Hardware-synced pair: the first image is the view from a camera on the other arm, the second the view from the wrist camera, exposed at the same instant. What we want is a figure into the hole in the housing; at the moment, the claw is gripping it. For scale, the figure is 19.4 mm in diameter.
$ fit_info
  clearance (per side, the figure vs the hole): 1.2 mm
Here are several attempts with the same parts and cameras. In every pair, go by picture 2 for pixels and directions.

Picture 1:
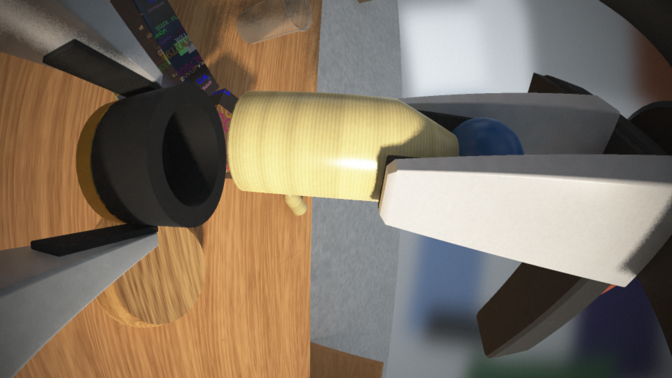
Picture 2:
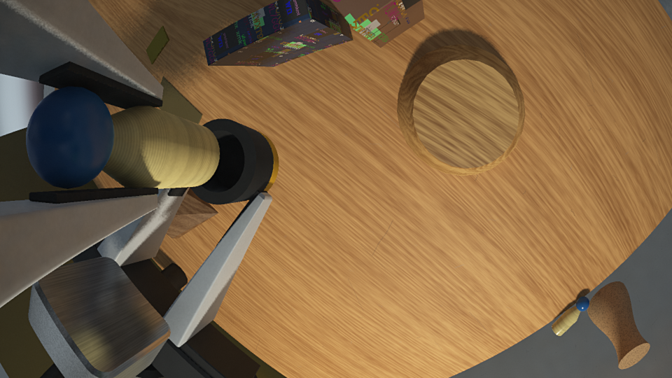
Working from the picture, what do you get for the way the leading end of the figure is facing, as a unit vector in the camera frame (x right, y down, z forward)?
[0.01, -0.04, 1.00]

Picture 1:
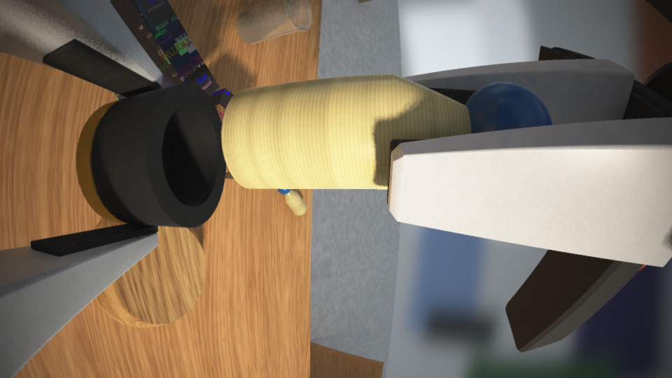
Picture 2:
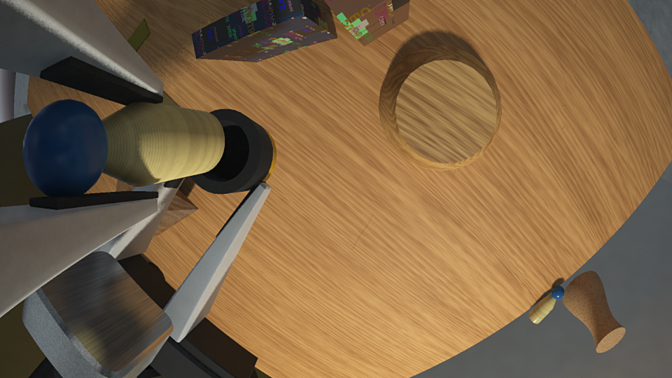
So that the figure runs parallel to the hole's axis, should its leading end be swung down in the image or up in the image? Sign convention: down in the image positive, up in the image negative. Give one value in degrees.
+8.2
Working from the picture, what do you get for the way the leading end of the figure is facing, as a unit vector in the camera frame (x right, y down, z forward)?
[0.10, -0.16, 0.98]

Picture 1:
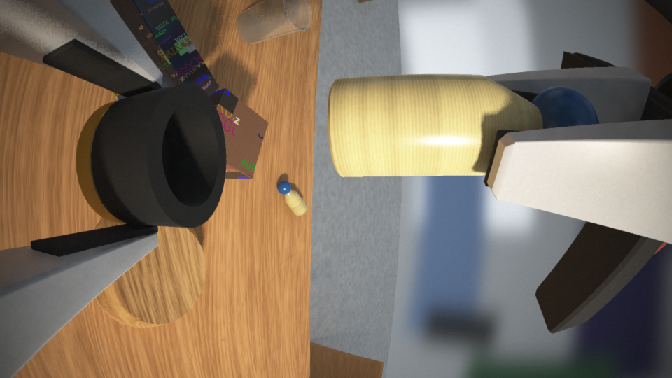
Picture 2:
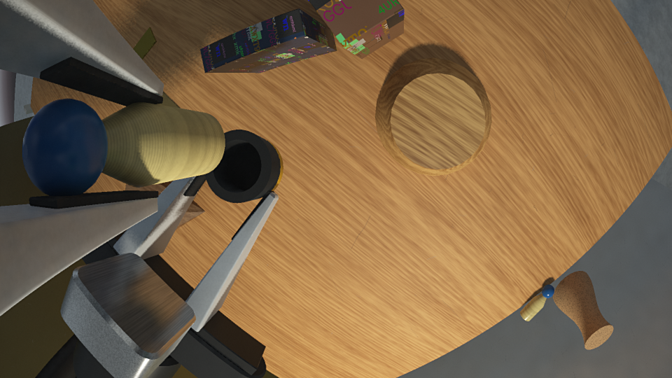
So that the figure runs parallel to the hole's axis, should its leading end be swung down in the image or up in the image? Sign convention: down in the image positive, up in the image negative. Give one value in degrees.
+7.4
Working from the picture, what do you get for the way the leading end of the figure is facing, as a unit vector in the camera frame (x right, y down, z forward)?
[0.10, -0.15, 0.98]

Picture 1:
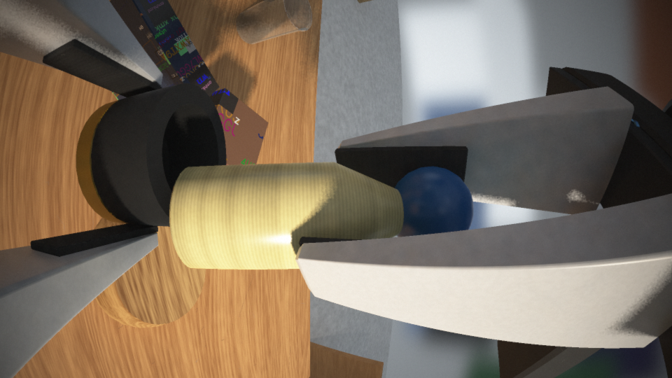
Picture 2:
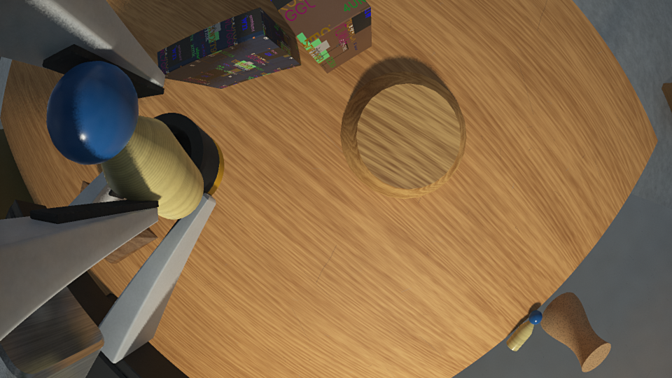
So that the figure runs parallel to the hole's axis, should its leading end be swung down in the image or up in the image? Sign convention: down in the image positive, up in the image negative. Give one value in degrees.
-10.7
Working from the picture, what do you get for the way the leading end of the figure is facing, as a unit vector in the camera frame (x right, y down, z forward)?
[-0.20, 0.27, 0.94]

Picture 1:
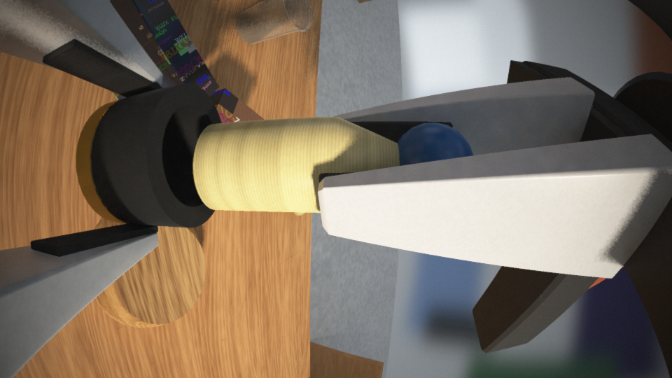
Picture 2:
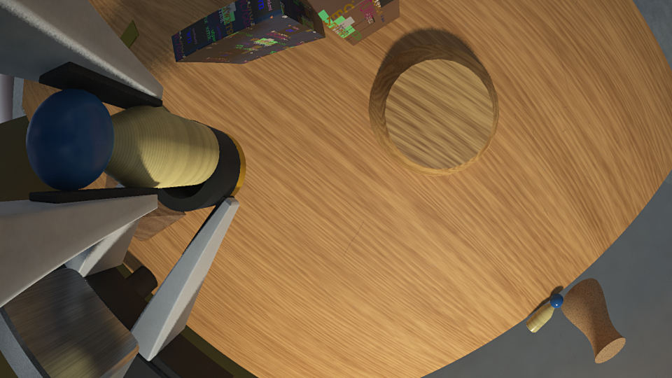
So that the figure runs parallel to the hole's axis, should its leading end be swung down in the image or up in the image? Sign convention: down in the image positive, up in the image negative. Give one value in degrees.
+1.1
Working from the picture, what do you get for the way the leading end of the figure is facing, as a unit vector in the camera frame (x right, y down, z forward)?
[0.01, -0.06, 1.00]

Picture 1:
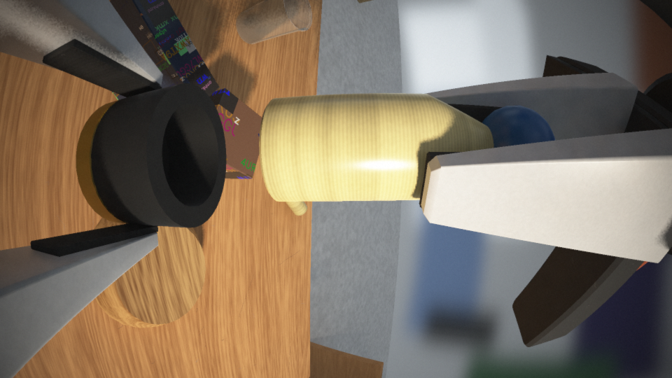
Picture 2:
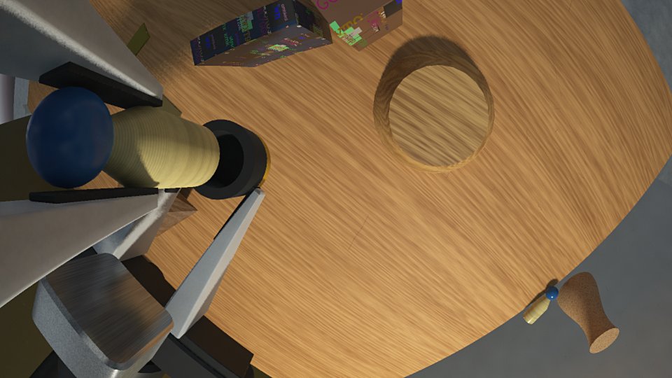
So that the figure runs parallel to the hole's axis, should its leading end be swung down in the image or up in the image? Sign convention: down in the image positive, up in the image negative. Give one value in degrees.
0.0
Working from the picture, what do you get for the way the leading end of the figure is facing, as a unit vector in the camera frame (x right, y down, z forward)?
[0.01, -0.04, 1.00]
